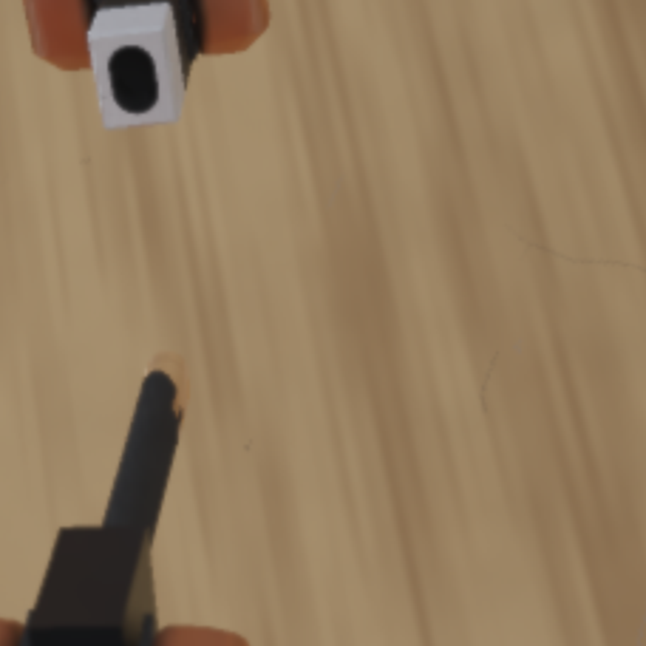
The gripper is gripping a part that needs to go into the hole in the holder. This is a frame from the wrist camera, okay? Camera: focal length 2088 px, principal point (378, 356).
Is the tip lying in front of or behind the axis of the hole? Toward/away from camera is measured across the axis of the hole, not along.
behind
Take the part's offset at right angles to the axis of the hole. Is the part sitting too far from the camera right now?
Yes
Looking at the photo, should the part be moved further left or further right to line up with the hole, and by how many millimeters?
Further left, 9 mm
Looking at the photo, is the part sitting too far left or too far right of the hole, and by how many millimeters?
Too far right, 9 mm
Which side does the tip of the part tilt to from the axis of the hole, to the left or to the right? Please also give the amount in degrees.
2.1 degrees right
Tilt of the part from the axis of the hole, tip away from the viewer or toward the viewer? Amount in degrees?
1.2 degrees toward
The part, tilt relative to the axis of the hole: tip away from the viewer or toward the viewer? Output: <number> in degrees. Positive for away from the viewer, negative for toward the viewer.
-1.2
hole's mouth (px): (133, 79)
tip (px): (169, 378)
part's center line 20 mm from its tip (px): (138, 493)
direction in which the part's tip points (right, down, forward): [0.03, -0.45, 0.89]
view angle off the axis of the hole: 19.6 degrees
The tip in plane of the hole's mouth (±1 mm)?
no
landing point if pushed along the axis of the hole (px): (175, 344)
